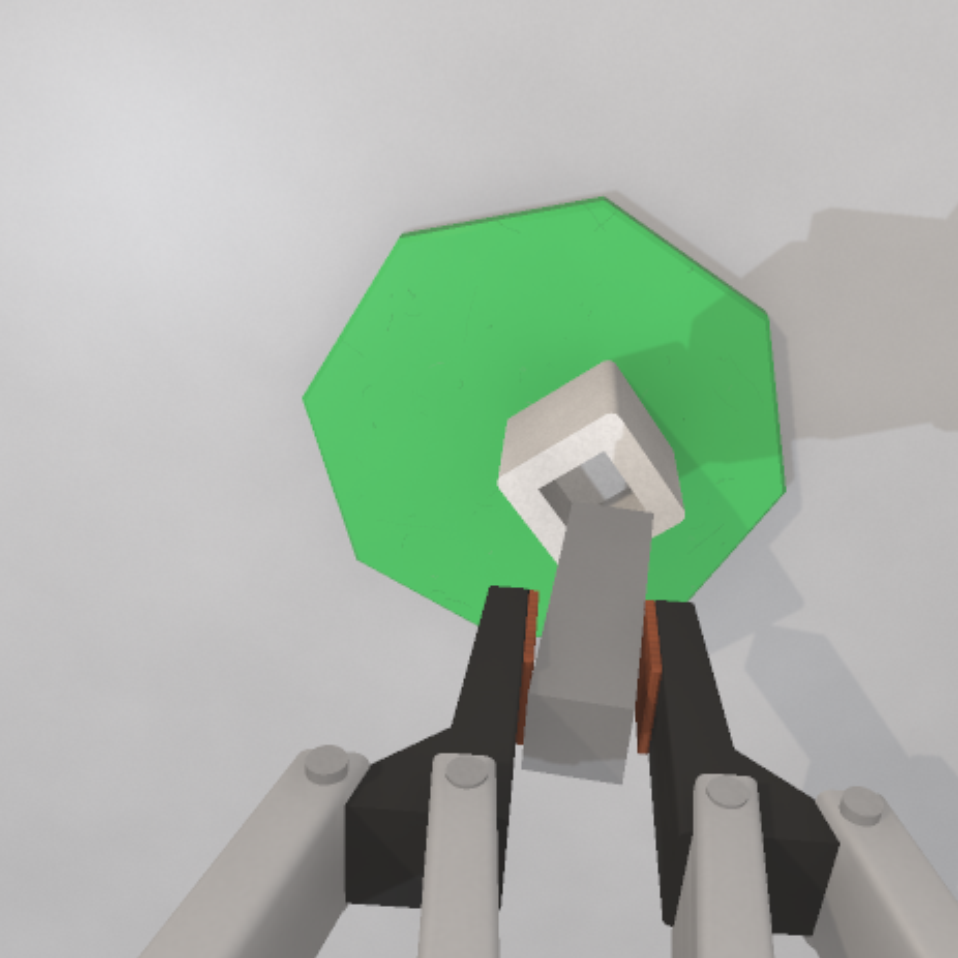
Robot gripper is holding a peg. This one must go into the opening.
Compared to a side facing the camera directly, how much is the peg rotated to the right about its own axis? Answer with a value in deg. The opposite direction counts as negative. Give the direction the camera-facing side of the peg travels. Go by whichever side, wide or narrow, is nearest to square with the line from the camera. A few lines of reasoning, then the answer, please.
Across its tip, its midline runs from (568, 535) to (648, 546)
Square to the camera, that would run from (568, 534) to (648, 547)
So it's rolled about 1° to the left
Answer: -1
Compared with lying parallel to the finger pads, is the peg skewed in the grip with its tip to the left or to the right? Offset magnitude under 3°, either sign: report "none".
right
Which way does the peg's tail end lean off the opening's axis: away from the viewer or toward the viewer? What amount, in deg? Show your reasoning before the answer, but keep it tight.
If it were straight, the peg would be seen about 31° from end-on
It's seen about 34° from end-on
Its tail end leans 34 - 31 = 3° away from the viewer, so its tip points toward the viewer
Answer: 3° away
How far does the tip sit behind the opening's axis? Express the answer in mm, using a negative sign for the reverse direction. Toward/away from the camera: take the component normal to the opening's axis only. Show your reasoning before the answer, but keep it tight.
Tip at (608, 540), opening at (592, 499)
Gap along the axis ≈ 10.8 mm
Pushed straight in, it lands at (607, 510)
Its miss has a component of 11.5 px away from the viewer
Scale that way ≈ 4.81 px/mm
Offset = 11.5 / 4.81 = 2.4 mm
Answer: 2.4
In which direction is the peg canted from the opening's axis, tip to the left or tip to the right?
right
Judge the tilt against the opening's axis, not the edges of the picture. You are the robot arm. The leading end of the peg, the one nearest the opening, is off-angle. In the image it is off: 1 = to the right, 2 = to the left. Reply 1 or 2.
1
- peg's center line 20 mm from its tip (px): (597, 611)
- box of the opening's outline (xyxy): [537, 450, 645, 545]
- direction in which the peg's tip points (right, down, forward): [0.11, -0.51, 0.85]
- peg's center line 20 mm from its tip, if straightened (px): (611, 606)
